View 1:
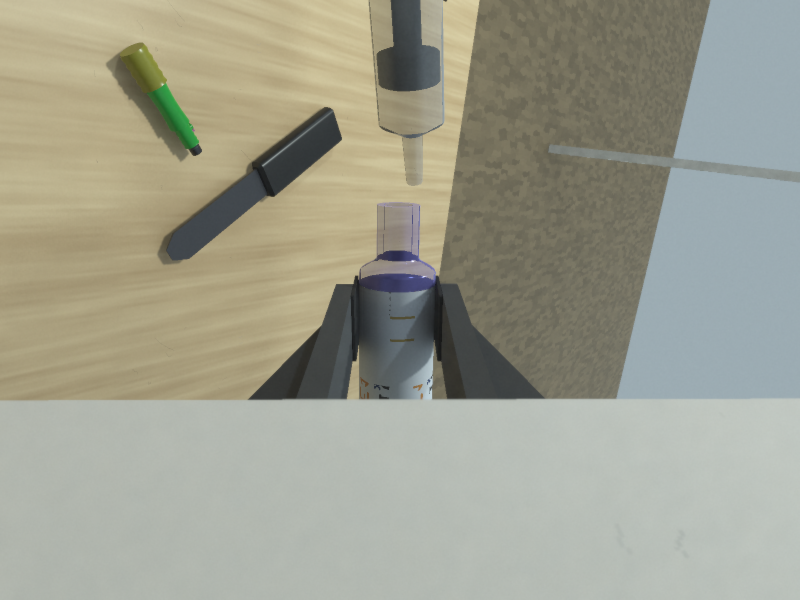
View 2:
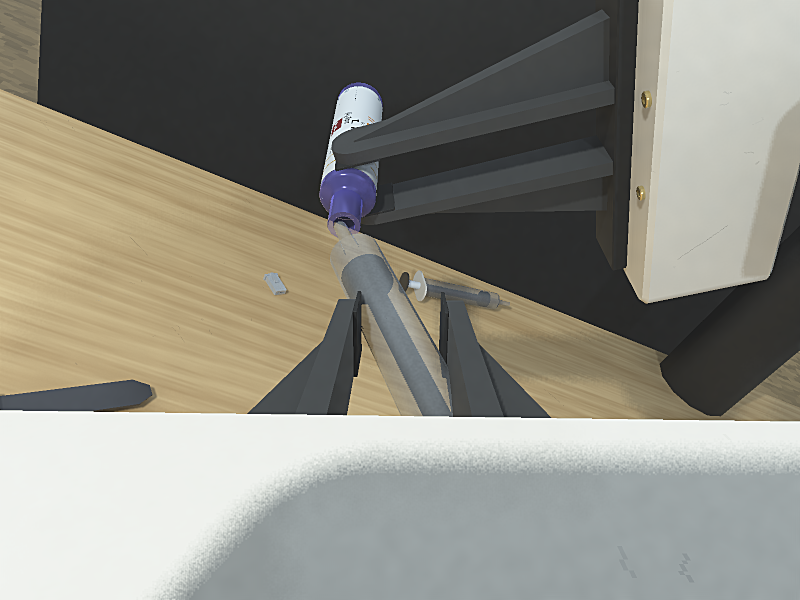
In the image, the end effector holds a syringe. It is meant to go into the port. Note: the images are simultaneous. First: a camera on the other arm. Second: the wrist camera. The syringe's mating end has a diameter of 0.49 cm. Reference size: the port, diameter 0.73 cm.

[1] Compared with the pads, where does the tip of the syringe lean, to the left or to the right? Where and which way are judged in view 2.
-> Left
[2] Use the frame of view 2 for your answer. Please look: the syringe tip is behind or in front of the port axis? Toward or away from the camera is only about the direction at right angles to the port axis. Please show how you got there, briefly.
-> View 2: tip at [339, 226], port at [343, 225]
View 1: tip at [414, 182], port at [398, 204]
Let g be the gap along the axis, d the offset away from view 2's camera, and s the offset to the right in view 2
s ≈ -1.2 mm
In view 2 it looks 0.5 mm out along the axis: 0.6 g + 0.8 d = 0.5
In view 1 it looks 5.6 mm out along the axis: 0.99 g + 0.05 d - 0.11 s = 5.6
Solving: g = 5.7 mm, d = -3.7 mm
=> In front
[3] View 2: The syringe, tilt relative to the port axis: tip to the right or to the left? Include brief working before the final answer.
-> Tip at [339, 226]
50 mm back along its center line: [394, 332]
If it were straight, that would be at [323, 342]
The difference has a component of 69.2 px to the right
At about 3.86 px/mm, that's 69.2 / 3.86 = 17.9 mm
Its tail end leans asin(17.9 / 50) = 21° that way, so its tip points to the left
=> Left
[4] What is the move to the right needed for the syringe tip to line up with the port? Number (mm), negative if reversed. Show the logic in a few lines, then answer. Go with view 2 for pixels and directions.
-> Tip at [339, 226], port at [343, 225]
Gap along the axis ≈ 5.6 mm
Pushed straight in, it lands at [341, 216]
Its miss has a component of 3.7 px to the left
Scale that way ≈ 3.07 px/mm
Offset = 3.7 / 3.07 = 1.2 mm
=> 1.2
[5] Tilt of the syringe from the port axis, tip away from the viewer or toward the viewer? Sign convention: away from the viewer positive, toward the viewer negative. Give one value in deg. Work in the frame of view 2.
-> 4
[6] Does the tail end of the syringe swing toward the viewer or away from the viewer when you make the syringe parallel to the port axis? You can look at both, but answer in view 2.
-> Away
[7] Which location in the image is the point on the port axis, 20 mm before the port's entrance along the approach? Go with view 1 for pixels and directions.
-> [399, 121]
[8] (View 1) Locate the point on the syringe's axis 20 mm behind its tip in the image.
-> [410, 101]
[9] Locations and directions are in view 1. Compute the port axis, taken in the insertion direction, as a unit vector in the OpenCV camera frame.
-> [-0.02, 0.96, 0.28]
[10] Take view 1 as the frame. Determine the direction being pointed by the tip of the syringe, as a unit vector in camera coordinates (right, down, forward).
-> [0.06, 0.80, 0.60]
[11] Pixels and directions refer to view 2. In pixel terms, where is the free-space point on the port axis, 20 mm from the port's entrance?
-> [338, 264]
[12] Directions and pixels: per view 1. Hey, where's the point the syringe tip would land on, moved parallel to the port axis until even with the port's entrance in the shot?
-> [413, 205]
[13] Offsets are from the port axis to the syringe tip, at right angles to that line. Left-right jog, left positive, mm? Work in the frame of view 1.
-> 3.8 mm
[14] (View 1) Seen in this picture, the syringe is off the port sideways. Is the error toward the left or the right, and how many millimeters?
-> Toward the right, 3.8 mm
